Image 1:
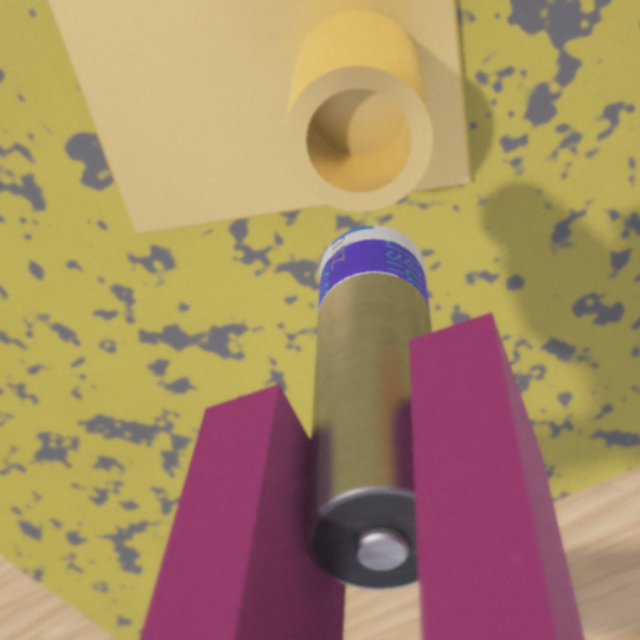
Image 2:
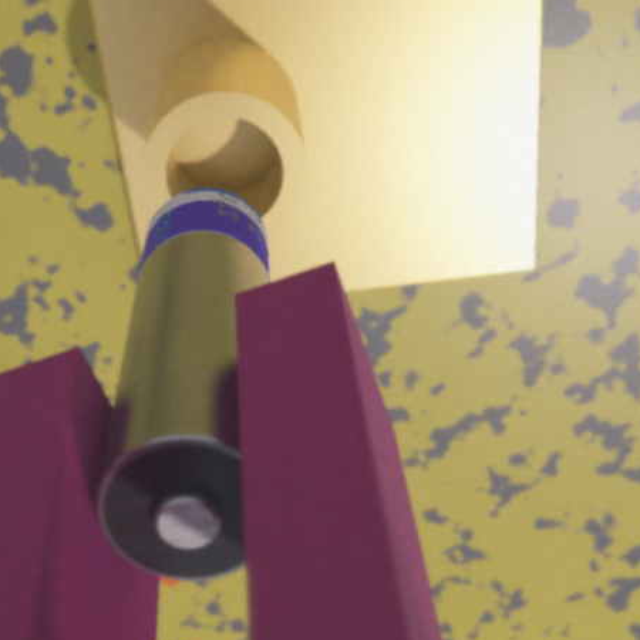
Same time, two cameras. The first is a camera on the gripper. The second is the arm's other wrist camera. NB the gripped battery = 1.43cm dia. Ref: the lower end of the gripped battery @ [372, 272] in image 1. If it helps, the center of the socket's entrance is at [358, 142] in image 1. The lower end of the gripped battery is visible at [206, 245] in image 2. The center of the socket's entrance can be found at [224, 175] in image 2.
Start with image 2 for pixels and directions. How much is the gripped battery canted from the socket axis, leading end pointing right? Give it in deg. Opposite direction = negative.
0

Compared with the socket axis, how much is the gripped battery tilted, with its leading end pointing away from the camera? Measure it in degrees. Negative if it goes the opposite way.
0

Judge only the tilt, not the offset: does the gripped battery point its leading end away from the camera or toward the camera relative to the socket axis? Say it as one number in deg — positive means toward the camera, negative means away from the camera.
0

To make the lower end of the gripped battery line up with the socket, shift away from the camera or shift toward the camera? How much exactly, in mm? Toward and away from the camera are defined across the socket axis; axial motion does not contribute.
Away, 4 mm

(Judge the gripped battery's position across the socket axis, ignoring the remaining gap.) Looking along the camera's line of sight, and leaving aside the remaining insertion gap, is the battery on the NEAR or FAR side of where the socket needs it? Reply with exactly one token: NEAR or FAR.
NEAR

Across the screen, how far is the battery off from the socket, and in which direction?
2 mm to the left

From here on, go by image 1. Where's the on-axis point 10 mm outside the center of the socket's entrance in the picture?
[359, 168]

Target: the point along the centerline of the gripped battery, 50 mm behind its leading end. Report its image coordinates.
[381, 544]

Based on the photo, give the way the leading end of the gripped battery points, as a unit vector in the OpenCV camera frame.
[-0.02, -0.67, 0.75]

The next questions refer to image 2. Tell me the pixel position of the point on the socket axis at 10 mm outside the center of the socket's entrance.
[223, 200]

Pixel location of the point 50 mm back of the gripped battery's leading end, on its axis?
[187, 515]

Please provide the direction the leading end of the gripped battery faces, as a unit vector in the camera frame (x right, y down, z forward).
[0.03, -0.56, 0.83]

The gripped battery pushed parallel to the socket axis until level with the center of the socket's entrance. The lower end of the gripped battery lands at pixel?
[213, 148]

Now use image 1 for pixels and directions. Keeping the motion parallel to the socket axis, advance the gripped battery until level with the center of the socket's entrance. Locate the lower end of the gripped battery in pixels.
[369, 166]

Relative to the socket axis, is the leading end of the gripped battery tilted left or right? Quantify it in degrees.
0 degrees
